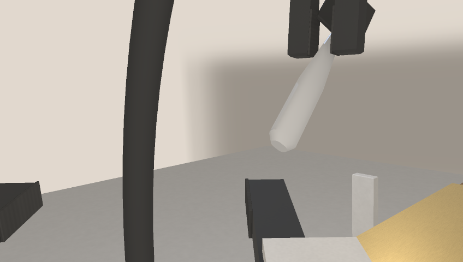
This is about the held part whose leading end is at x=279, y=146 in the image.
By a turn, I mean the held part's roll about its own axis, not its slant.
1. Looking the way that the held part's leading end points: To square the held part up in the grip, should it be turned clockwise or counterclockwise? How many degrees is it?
28° counterclockwise
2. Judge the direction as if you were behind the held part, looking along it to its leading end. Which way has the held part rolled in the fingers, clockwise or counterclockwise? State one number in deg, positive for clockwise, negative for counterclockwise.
28
